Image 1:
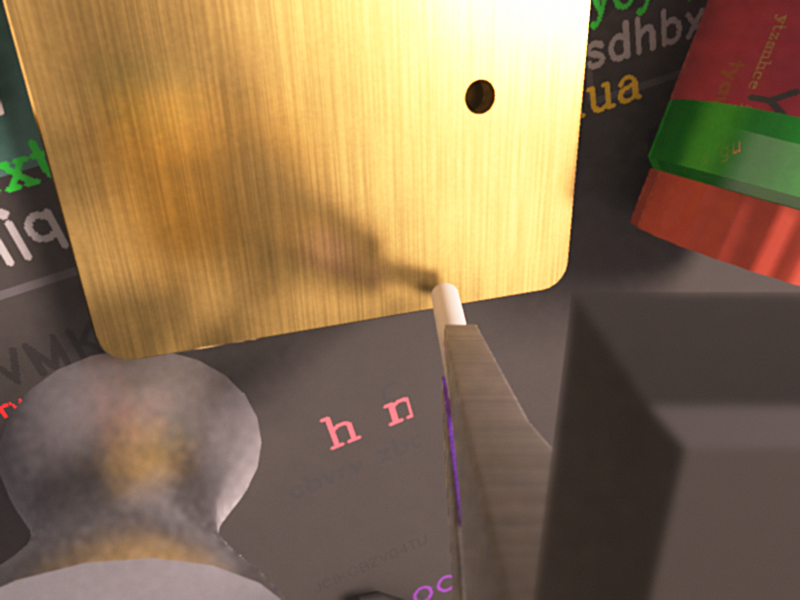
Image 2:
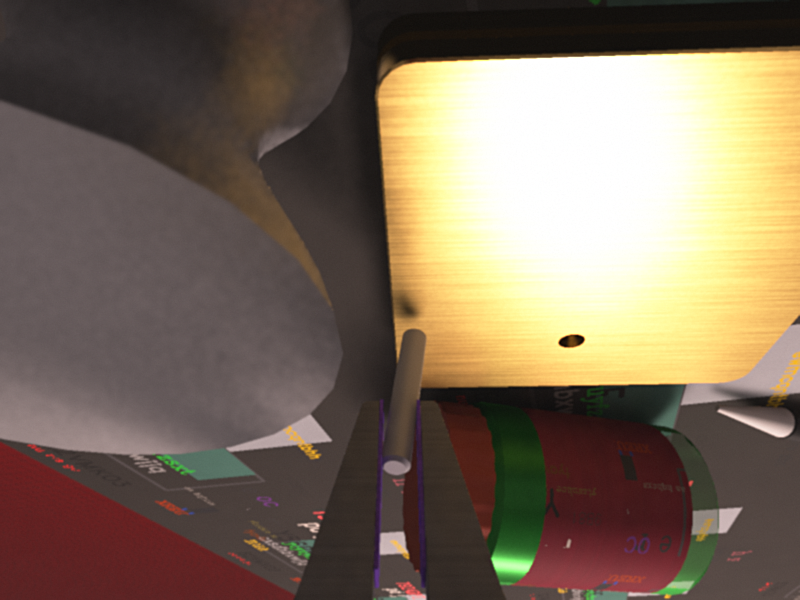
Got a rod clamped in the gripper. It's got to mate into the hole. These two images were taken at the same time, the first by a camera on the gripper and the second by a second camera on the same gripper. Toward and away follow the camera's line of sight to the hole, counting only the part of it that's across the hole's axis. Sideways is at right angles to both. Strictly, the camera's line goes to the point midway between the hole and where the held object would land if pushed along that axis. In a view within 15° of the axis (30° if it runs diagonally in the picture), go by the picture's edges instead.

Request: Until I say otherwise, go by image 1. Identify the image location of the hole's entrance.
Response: [480, 96]
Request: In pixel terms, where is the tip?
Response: [444, 293]
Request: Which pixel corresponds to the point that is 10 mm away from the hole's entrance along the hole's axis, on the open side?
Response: [505, 102]
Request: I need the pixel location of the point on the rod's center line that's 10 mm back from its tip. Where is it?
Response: [450, 320]
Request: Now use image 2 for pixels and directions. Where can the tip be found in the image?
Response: [414, 335]
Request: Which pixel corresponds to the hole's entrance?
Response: [571, 341]
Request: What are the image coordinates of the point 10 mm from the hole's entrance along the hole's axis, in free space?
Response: [579, 379]
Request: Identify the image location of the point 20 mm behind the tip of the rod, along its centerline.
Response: [404, 403]
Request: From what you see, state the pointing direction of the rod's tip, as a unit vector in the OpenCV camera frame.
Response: [0.12, -0.61, 0.78]
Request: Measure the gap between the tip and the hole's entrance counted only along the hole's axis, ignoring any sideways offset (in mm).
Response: 3.1
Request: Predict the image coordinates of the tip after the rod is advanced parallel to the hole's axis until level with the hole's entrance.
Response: [414, 323]
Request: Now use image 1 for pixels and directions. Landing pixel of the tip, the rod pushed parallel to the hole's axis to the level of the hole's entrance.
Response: [438, 287]
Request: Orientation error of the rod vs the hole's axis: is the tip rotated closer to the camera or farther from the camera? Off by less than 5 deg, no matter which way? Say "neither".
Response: farther
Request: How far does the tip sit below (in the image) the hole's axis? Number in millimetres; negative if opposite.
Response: 34.8
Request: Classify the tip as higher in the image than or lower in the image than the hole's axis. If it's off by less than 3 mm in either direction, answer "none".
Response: lower
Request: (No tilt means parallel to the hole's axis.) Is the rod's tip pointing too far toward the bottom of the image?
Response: No
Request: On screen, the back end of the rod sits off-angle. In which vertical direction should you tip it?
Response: Up
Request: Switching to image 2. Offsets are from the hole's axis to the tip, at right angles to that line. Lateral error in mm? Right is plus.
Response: -34.6 mm
